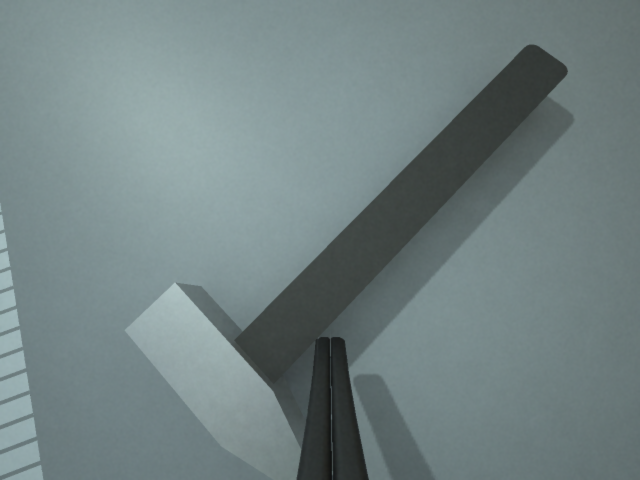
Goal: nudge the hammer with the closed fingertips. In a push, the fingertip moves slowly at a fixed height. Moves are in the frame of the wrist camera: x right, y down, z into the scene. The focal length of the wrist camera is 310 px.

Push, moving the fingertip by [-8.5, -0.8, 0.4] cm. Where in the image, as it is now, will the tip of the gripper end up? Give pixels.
[137, 321]

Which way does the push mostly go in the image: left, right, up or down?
left

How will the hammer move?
It slides, and turns counterclockwise by about 20° (seen from above).
